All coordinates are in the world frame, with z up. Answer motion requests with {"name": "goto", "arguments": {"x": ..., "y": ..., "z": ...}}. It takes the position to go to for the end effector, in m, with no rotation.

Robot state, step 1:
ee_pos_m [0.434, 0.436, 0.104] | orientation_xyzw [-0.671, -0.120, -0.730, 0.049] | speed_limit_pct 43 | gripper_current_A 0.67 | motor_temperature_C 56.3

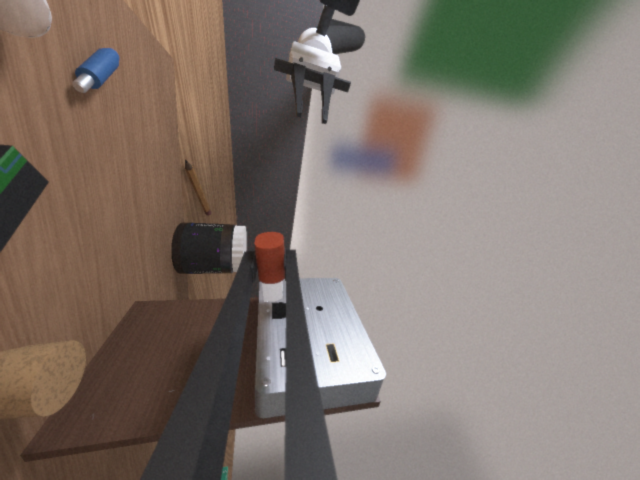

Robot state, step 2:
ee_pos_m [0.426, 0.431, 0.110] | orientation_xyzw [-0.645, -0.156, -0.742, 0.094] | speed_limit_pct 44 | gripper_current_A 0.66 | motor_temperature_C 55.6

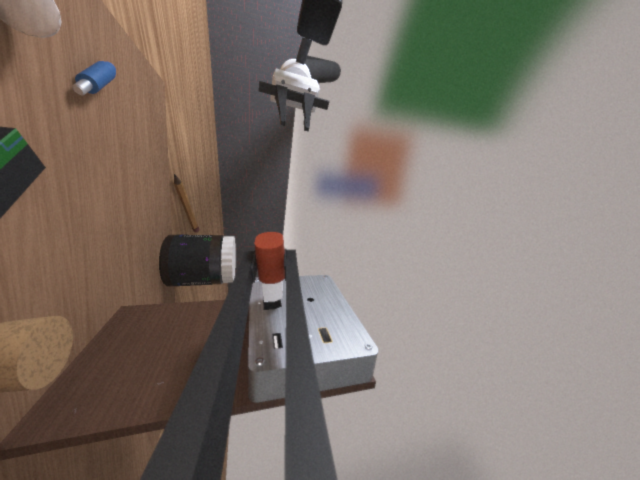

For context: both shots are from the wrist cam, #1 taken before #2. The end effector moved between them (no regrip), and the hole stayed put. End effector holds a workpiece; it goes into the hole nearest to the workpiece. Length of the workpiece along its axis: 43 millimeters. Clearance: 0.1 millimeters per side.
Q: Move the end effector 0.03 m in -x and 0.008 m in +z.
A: {"name": "goto", "arguments": {"x": 0.396, "y": 0.431, "z": 0.118}}
